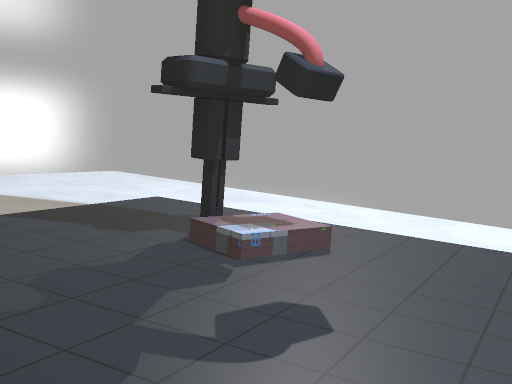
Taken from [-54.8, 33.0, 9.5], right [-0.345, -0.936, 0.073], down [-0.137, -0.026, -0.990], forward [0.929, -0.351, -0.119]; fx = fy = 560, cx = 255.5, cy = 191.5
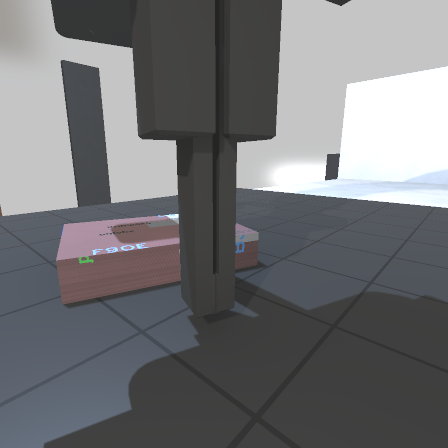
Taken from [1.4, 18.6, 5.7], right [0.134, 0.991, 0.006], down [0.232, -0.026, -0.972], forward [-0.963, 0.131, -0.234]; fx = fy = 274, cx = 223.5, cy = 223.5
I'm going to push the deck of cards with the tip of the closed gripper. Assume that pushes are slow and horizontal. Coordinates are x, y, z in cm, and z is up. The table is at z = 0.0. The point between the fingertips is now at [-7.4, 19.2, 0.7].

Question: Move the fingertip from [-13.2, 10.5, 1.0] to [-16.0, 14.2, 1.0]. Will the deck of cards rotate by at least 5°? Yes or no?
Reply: Yes
